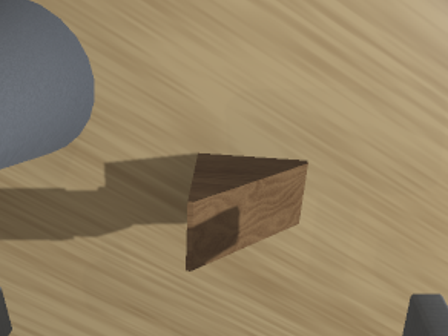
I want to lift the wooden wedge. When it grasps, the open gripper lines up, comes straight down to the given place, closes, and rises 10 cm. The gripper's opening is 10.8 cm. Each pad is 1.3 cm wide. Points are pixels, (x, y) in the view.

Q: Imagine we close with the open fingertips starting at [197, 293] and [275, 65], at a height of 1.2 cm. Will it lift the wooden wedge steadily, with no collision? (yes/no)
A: yes
